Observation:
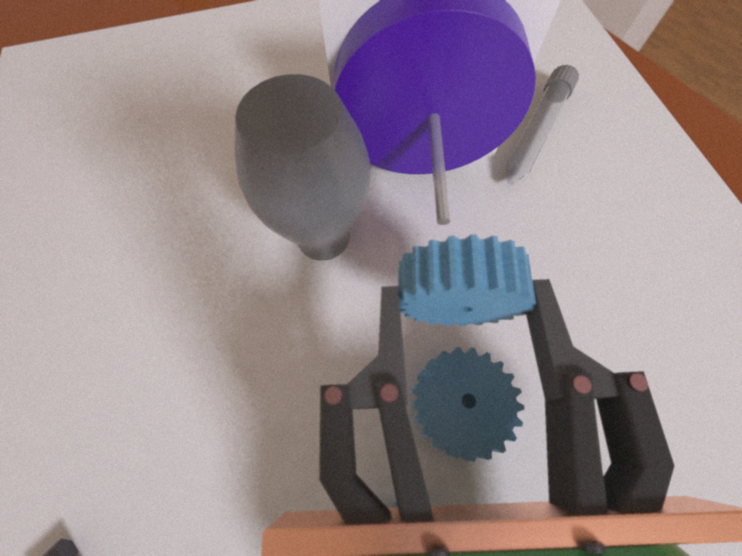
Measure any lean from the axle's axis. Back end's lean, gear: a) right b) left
b
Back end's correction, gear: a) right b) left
a
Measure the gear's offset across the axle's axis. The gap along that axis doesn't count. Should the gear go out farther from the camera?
Yes
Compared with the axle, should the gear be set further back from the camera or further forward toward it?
Further back
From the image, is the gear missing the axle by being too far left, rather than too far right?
No
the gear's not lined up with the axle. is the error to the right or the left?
to the right
